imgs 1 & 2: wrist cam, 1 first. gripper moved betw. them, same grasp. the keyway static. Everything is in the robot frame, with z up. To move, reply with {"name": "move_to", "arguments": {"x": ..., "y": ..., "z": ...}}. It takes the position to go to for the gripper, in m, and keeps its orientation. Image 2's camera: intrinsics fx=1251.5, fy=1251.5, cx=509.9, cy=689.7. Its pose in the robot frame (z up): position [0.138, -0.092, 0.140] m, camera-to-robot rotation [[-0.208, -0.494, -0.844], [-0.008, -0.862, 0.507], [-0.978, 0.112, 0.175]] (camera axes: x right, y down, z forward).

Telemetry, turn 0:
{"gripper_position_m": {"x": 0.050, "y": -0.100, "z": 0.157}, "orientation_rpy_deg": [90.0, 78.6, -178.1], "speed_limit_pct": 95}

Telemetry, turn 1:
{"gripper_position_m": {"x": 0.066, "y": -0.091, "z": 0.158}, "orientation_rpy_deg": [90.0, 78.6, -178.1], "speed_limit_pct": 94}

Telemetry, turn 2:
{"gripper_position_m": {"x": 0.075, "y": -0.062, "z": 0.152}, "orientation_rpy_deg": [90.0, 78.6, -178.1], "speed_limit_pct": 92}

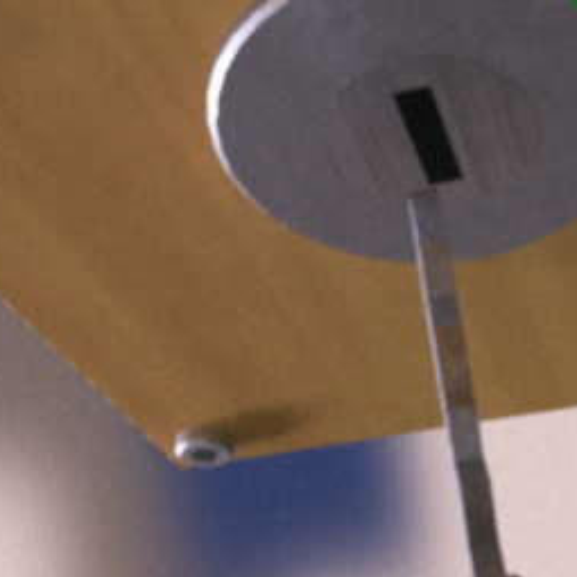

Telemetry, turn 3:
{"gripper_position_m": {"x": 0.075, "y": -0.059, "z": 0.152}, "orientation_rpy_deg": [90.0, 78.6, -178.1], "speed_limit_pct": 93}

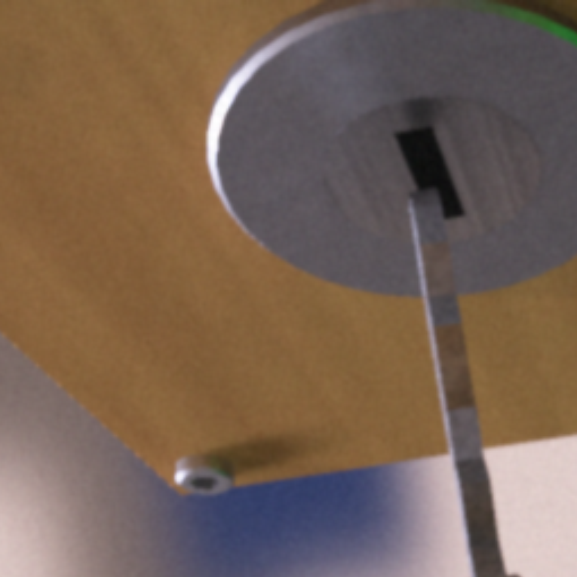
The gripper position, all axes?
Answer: {"x": 0.075, "y": -0.059, "z": 0.152}
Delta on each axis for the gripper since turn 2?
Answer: {"x": 0.000, "y": 0.003, "z": 0.000}
